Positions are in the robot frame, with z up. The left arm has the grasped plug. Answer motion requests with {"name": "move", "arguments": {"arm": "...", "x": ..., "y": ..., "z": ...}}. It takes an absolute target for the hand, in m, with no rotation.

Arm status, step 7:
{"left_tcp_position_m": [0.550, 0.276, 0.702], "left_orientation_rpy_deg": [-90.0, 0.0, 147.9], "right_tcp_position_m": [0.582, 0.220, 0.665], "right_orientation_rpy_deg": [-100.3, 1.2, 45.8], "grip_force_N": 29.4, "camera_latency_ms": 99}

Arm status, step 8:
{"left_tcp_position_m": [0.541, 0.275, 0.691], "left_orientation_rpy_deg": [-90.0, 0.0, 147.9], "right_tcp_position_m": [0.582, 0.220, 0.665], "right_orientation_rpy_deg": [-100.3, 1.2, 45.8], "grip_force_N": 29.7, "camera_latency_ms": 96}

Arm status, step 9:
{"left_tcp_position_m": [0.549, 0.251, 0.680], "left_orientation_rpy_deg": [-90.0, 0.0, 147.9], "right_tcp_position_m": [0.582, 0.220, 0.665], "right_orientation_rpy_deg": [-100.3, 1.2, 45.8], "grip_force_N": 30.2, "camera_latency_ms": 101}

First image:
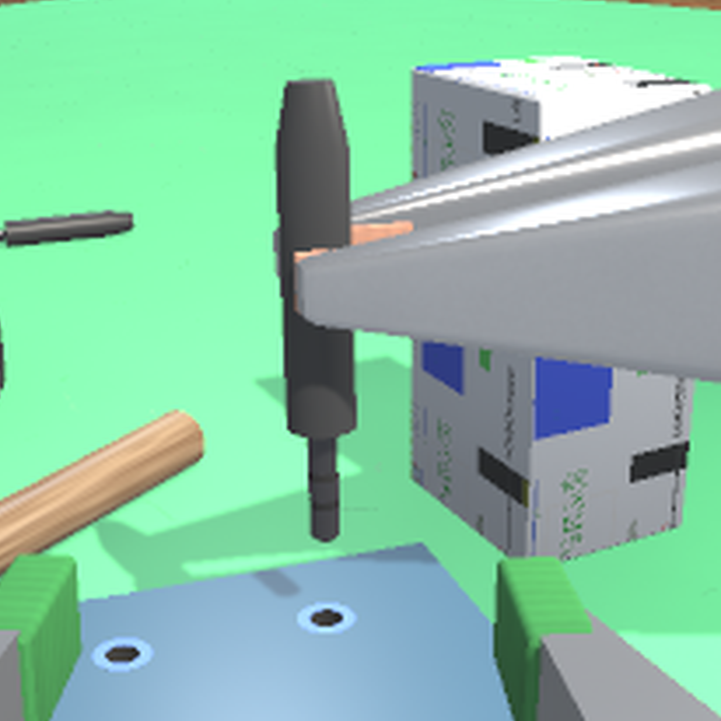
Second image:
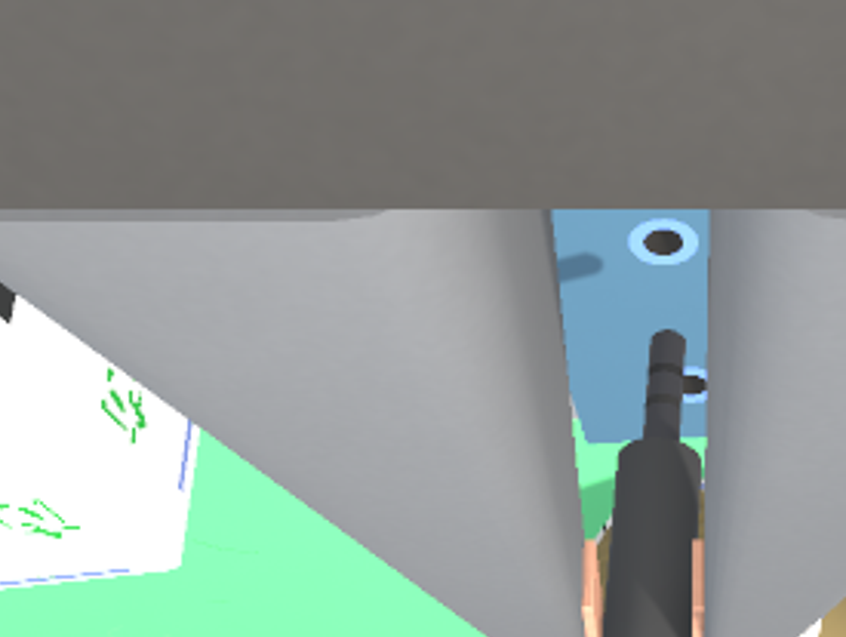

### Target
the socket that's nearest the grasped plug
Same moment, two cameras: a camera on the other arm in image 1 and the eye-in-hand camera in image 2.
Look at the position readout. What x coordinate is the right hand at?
0.582 m
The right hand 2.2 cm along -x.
{"name": "move", "arguments": {"arm": "right", "x": 0.560, "y": 0.220, "z": 0.665}}
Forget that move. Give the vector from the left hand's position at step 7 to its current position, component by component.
[-0.001, -0.025, -0.022]
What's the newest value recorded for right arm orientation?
[-100.3, 1.2, 45.8]
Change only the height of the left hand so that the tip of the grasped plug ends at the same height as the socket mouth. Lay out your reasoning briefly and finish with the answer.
Now at [0.549, 0.251, 0.680]
Move by [0.000, 0.000, -0.011]
x: 0.549 + 0.000 = 0.549
y: 0.251 + 0.000 = 0.251
z: 0.680 - 0.011 = 0.669
So: {"name": "move", "arguments": {"arm": "left", "x": 0.549, "y": 0.251, "z": 0.669}}
